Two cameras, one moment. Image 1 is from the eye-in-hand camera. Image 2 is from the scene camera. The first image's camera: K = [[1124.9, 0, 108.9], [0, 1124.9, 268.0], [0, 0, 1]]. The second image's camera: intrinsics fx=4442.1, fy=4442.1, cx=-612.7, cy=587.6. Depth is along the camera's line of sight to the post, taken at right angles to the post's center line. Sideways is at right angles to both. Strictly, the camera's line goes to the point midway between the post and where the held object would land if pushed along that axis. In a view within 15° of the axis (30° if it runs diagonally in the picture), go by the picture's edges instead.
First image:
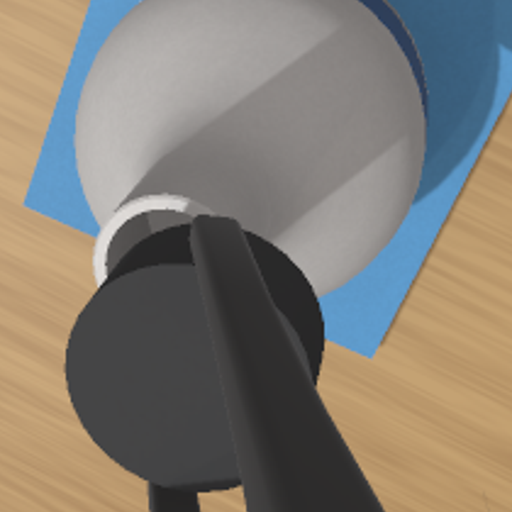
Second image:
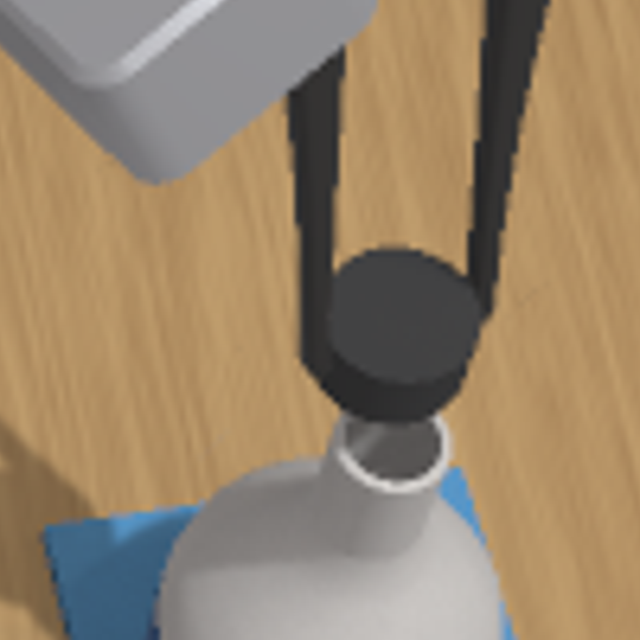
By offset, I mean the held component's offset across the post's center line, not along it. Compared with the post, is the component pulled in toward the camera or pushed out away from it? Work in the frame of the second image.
Pushed out

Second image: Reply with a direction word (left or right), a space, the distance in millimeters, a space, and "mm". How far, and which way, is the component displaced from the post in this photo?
left 4.5 mm

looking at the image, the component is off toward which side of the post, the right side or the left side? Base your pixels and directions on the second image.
the left side

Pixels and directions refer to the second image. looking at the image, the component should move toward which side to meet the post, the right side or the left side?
the right side
